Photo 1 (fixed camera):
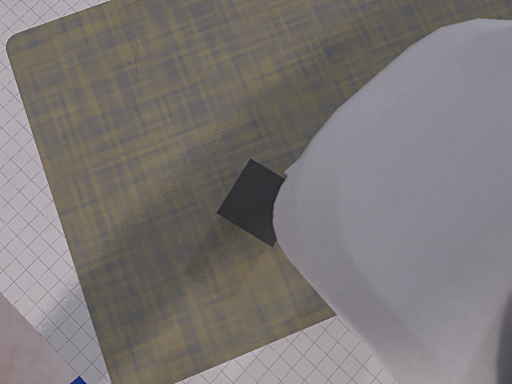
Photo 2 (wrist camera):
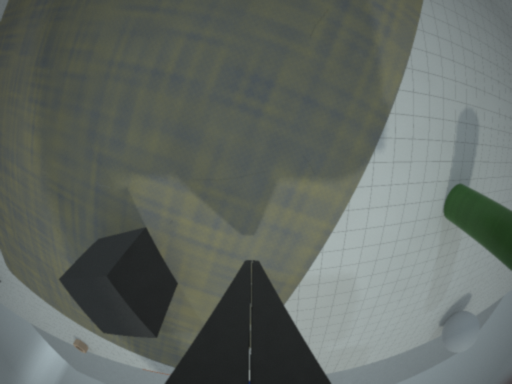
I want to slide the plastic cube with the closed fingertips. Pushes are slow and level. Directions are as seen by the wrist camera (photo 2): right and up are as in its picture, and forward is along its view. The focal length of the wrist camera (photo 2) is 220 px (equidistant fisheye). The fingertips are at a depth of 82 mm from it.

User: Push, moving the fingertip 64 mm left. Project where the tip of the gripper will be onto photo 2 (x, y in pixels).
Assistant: [110, 255]

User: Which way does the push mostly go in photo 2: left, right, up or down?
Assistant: left

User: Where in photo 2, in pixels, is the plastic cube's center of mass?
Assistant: [121, 283]

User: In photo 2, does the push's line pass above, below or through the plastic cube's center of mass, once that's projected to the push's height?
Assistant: Above it

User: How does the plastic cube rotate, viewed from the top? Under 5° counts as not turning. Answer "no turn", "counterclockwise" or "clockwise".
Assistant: counterclockwise

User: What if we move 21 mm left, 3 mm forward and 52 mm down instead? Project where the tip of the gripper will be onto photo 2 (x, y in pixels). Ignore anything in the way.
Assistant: [210, 356]

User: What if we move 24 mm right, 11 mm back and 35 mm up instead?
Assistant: [323, 173]

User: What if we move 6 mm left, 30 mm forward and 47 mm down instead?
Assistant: [242, 322]

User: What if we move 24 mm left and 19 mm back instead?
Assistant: [174, 280]
